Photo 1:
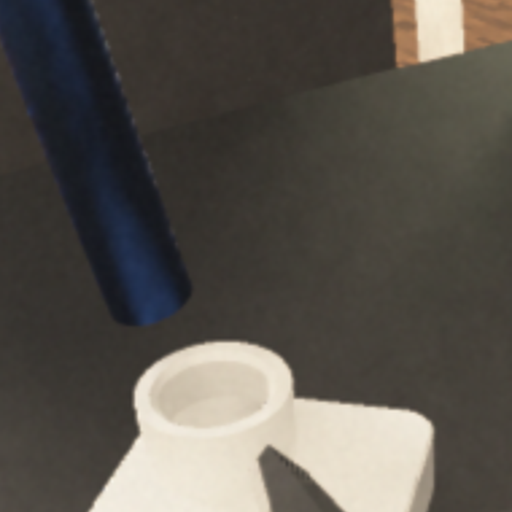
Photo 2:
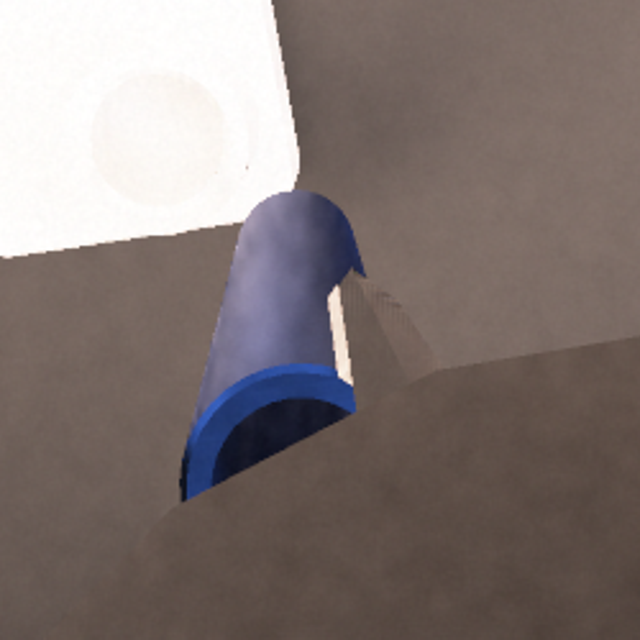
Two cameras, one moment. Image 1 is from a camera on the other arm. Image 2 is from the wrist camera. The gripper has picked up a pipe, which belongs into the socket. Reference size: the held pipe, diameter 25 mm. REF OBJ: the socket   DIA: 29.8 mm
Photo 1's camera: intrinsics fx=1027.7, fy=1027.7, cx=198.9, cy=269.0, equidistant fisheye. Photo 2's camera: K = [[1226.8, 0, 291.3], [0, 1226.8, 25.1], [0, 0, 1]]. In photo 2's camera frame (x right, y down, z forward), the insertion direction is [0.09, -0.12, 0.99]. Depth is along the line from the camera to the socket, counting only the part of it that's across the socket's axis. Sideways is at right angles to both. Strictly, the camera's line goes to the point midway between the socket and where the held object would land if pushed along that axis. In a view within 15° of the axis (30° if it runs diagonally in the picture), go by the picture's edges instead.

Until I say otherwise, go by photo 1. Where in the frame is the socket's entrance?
[212, 387]
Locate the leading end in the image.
[150, 298]
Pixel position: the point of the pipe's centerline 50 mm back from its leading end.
[93, 147]
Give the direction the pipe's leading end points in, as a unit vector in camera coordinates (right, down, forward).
[0.28, 0.80, 0.53]
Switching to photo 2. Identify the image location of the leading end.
[296, 248]
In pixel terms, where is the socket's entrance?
[154, 143]
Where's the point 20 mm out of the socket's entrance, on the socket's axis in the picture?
[135, 164]
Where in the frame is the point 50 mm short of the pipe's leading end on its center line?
[297, 302]
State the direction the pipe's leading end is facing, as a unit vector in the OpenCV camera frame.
[0.00, 0.00, 1.00]
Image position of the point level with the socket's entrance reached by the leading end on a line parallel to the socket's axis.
[299, 236]
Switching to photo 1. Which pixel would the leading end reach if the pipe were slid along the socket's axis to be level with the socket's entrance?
[155, 324]
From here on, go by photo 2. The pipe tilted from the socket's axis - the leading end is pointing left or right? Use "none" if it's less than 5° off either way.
none
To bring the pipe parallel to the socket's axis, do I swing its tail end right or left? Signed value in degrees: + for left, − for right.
1
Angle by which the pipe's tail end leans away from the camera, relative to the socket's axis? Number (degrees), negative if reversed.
-9
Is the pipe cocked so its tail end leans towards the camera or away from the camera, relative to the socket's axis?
Towards
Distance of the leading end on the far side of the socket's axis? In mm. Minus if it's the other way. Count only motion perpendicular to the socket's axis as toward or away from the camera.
3
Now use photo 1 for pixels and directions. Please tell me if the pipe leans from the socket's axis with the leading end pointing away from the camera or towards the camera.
Away
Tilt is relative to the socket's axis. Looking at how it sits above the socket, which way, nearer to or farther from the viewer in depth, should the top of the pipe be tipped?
Away from the viewer
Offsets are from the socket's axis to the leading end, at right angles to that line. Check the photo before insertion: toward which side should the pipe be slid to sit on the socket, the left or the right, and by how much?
The right, 12 mm
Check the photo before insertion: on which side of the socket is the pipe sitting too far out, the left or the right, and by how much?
The left, 12 mm
